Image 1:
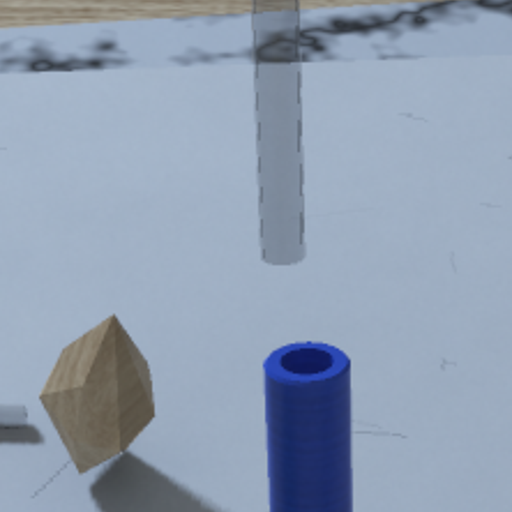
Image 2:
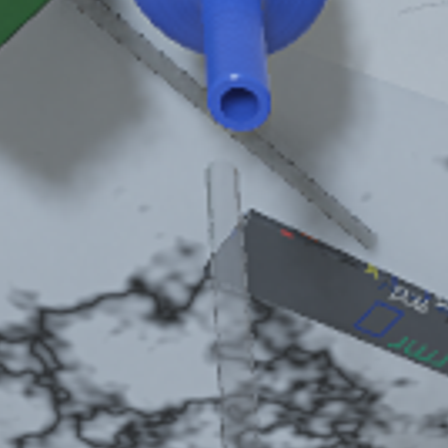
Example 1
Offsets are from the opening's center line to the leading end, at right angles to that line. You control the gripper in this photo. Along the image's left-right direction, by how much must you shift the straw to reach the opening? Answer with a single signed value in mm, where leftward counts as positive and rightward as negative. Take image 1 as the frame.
-2.3 mm
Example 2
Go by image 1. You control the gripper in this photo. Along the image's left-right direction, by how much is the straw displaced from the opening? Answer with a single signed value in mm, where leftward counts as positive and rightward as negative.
+2.3 mm
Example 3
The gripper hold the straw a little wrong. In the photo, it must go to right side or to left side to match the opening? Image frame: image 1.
Right side
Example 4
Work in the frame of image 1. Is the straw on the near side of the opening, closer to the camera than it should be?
Yes
